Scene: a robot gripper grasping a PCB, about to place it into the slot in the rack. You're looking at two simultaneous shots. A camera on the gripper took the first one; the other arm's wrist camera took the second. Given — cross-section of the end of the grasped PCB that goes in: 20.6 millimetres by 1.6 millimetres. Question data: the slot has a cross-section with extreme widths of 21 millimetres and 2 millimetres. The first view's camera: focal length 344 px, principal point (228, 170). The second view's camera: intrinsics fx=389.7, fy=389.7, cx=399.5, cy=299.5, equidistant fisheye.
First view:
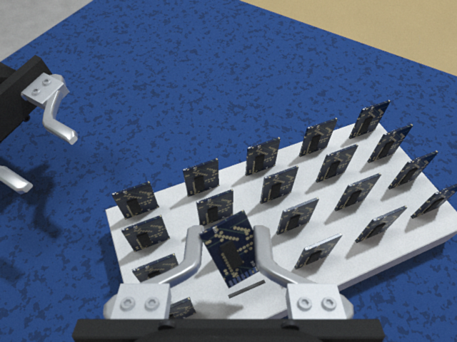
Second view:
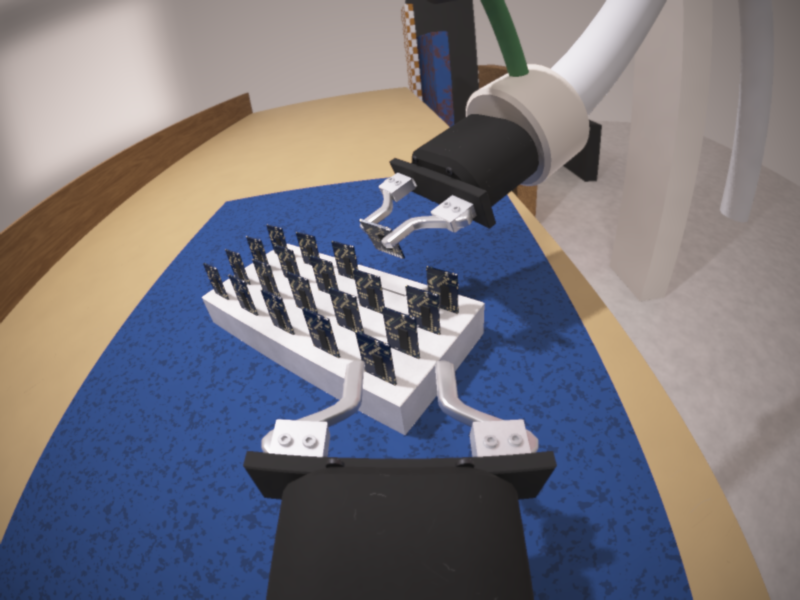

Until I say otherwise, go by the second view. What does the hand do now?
Swing the PCB's tail end 11° right and 30° farther from the camera, pivoting on its tip. Shift the PCB 0.0021 m left. Then slide it straight in.
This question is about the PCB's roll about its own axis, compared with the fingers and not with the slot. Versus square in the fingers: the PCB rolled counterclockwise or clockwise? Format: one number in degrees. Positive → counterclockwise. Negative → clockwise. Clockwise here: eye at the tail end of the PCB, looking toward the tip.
20
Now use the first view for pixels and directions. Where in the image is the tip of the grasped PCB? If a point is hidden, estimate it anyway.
(248, 276)
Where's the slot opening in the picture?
(246, 288)
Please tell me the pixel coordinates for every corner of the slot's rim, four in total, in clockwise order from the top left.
(227, 295), (264, 279), (265, 282), (229, 298)
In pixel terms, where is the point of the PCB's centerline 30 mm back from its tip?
(225, 229)
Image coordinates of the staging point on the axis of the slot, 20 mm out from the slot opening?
(248, 277)
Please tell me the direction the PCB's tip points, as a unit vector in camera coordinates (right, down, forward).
[0.35, 0.80, 0.50]
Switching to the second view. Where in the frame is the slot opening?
(392, 291)
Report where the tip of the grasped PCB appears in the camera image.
(390, 253)
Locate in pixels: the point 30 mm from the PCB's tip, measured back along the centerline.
(376, 228)
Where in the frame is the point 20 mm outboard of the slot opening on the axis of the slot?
(389, 266)
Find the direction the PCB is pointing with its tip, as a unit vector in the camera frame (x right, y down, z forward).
[0.24, 0.37, 0.90]
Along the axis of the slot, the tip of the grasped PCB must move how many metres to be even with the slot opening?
0.0293 m
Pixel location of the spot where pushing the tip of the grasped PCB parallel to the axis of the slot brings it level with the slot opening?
(395, 291)
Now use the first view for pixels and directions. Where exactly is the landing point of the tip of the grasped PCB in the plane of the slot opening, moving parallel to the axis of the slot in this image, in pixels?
(245, 292)
